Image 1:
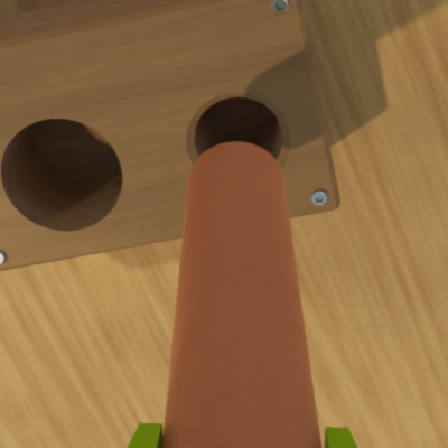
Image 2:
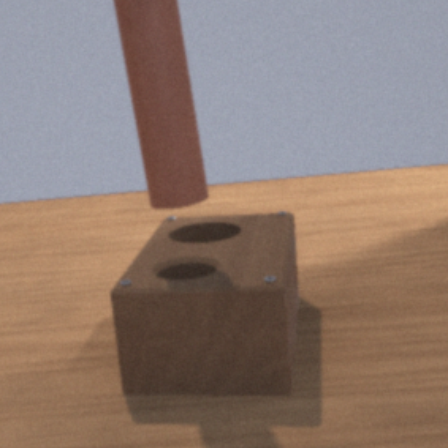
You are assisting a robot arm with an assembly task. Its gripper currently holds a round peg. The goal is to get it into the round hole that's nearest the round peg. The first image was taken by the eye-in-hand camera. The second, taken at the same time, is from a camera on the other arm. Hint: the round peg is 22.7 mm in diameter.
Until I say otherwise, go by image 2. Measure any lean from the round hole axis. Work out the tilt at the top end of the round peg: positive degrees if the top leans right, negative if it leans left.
-4.1°
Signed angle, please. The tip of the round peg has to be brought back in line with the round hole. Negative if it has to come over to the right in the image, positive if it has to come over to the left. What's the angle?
4.1°
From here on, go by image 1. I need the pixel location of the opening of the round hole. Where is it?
(238, 141)
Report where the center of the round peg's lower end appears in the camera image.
(236, 185)
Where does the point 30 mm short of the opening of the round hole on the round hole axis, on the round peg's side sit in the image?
(235, 189)
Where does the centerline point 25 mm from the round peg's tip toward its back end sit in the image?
(237, 243)
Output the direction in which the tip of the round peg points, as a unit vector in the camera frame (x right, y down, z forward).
[0.01, -0.36, 0.93]
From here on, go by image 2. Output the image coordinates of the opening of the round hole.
(186, 267)
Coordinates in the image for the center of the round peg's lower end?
(179, 200)
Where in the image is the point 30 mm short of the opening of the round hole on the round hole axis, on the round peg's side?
(179, 193)
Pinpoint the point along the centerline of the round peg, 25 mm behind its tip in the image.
(168, 136)
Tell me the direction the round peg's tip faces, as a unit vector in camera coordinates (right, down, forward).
[0.17, 0.95, 0.26]
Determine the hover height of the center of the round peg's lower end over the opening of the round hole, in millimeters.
27.3
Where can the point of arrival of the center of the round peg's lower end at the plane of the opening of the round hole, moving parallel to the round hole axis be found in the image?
(186, 267)
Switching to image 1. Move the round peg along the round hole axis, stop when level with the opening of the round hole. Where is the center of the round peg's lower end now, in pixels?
(238, 142)
